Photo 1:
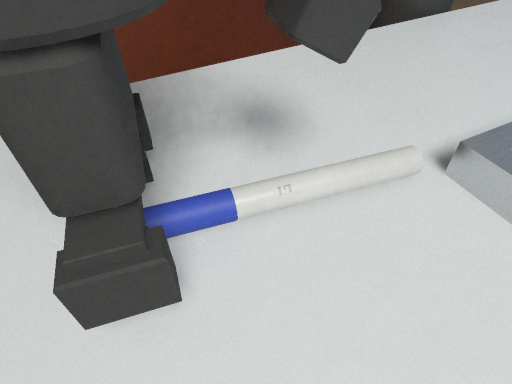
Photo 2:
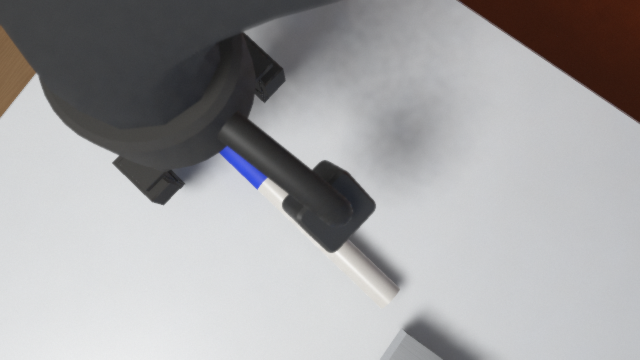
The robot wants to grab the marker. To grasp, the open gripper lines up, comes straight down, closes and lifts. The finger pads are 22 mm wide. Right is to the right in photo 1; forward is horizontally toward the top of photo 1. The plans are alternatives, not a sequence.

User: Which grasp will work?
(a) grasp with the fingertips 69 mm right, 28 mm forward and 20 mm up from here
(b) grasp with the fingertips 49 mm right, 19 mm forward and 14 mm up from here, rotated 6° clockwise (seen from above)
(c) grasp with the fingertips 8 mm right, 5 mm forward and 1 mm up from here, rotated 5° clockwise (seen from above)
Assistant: (c)
